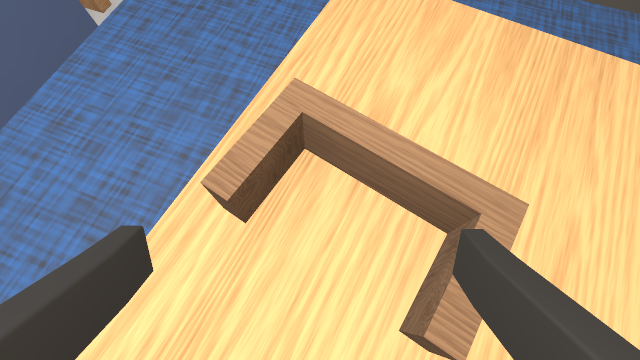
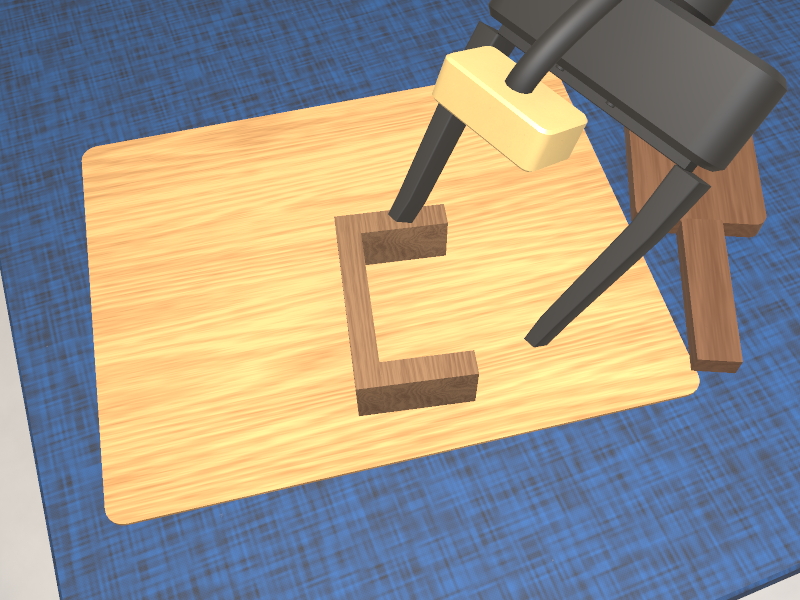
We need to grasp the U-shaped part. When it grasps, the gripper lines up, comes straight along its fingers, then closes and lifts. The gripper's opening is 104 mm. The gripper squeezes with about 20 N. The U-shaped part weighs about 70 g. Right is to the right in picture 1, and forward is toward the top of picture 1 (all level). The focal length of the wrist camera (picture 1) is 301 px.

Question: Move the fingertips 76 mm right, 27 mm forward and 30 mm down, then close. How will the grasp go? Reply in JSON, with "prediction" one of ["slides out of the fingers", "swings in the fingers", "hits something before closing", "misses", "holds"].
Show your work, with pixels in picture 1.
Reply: Open fingertips: (359, 202) and (580, 204)
Their height above the table: 19 mm
Way in: clear.
The fingers overlap it by 32 mm from their tips.
Width at the pads: 40 mm
Once gripped, the pads press on it about 20° from head-on.
Weight: about 70 g
Center of mass: (369, 189)
The pads can hold that.
Answer: {"prediction": "holds"}
